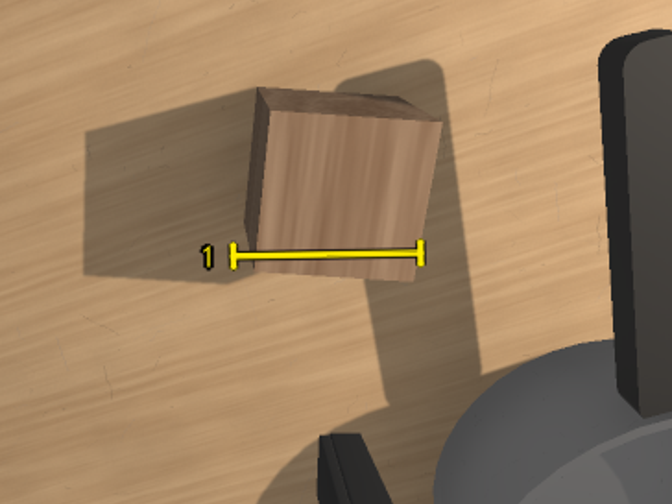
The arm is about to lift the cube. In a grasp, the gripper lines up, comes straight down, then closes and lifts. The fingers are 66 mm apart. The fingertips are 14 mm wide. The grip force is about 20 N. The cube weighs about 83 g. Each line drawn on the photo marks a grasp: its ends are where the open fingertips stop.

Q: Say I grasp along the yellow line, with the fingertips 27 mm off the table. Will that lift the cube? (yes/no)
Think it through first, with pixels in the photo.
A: Open fingertips: (233, 256) and (420, 252)
Way in: clear.
The fingers overlap it by 25 mm from their tips.
Width at the pads: 51 mm
Once gripped, the pads press on it head-on.
Weight: about 83 g
Center of mass: (330, 178), 25 mm horizontally from the middle of where it's gripped
The pads can hold that.
Answer: yes
